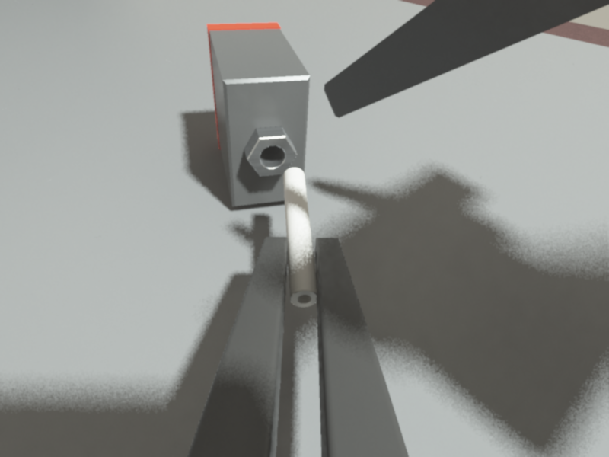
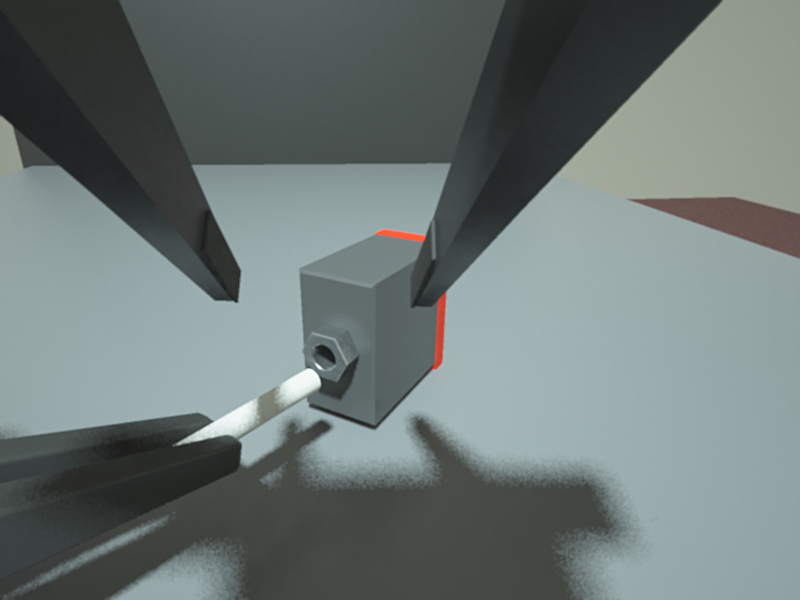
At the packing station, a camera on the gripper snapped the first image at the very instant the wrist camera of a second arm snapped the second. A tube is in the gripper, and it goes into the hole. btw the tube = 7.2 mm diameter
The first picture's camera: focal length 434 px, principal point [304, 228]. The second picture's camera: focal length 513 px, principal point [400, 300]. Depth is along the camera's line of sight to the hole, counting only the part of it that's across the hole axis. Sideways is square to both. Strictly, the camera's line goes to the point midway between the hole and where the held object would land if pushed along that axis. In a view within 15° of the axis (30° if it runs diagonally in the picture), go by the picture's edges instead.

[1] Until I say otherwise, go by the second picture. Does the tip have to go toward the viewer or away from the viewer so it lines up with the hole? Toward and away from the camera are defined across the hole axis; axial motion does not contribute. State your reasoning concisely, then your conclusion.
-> The second picture: tip at [312, 379], hole at [323, 357]
The first picture: tip at [293, 176], hole at [272, 157]
Let g be the gap along the axis, d the offset away from the second picture's camera, and s the offset downward in the second picture
s ≈ 3.5 mm
In the second picture it looks 6.6 mm out along the axis: 0.71 g + 0.7 d - 0.01 s = 6.6
In the first picture it looks 4.6 mm across the axis (right is positive): -0.9 d + 0.44 s = 4.6
Solving: g = 12.7 mm, d = -3.4 mm
So: away

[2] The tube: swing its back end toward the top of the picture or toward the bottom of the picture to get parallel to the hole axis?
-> down

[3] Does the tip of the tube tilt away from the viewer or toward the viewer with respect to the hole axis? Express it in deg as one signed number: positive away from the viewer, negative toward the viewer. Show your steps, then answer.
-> If it were straight, the tube would be seen about 48° from end-on
It's seen about 57° from end-on
Its back end leans 57 - 48 = 9° away from the viewer, so its tip points toward the viewer
So: -9

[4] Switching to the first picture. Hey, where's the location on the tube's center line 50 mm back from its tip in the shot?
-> [303, 292]

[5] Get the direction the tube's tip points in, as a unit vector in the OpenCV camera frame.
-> [-0.07, -0.69, 0.72]

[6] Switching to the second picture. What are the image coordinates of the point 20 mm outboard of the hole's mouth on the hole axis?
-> [283, 386]

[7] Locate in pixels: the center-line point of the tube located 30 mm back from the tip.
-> [227, 430]

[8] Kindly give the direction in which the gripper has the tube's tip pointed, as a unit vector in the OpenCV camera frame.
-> [0.62, -0.33, 0.72]

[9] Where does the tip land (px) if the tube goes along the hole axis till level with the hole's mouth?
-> [336, 361]

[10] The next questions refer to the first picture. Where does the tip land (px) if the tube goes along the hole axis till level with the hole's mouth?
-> [285, 156]

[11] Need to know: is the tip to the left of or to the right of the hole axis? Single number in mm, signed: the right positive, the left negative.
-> 4.6

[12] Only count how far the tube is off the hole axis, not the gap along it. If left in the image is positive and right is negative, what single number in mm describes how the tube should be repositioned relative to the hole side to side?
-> +4.6 mm

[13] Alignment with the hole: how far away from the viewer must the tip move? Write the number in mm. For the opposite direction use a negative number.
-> -1.7

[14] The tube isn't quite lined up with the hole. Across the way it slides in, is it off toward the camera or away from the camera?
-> away
